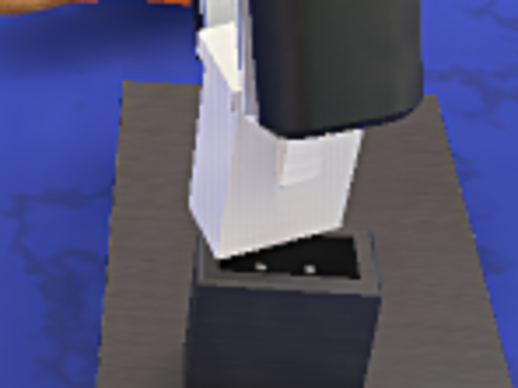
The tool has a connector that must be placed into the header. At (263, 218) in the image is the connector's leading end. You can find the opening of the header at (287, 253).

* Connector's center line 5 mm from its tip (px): (270, 178)
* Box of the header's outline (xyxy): [218, 229, 360, 279]
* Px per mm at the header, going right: 11.6
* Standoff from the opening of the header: 2 mm
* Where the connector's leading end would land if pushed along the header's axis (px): (260, 240)
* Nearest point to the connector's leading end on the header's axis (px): (291, 231)

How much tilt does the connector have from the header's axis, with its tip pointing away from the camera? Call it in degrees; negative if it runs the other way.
18

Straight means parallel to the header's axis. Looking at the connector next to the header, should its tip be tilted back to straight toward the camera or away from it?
Its tip should be tilted back toward the camera.

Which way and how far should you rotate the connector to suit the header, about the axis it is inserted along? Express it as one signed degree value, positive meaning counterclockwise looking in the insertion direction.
-23°

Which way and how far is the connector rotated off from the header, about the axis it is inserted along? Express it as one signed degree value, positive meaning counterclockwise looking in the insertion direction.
+23°

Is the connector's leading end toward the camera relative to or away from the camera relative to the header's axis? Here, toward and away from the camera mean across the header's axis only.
Away

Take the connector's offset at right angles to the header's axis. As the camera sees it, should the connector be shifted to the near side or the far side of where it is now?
the near side

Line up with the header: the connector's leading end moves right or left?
Right

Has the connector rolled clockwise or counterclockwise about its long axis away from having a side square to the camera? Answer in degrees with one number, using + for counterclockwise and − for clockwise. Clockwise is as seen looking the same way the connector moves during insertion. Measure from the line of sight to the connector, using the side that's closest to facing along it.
30
